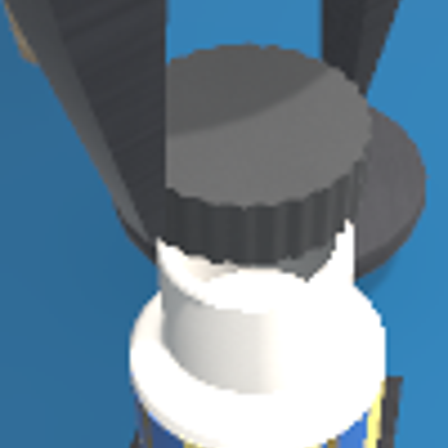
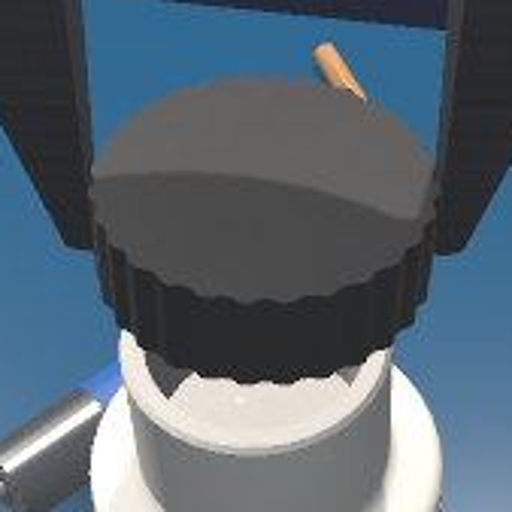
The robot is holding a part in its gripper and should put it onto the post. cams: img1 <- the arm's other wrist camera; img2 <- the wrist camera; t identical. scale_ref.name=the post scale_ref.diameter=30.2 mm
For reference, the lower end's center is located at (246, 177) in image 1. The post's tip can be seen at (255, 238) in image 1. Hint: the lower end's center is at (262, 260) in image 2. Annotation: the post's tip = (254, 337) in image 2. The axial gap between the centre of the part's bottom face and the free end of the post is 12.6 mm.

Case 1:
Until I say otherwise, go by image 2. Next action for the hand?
Tilt the part's top 3 degrees left and 5 degrees toward the camera, pivoting on its lower end. Shift the part 1.5 mm left. Then guide it straight on.
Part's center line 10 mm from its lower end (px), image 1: (245, 124)
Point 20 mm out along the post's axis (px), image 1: (252, 130)
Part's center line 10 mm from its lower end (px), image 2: (262, 187)
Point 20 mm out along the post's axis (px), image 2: (244, 212)
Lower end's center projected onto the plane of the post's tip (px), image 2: (268, 336)
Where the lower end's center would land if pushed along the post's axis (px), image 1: (247, 243)
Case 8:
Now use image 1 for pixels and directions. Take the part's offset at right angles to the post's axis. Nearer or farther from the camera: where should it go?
farther
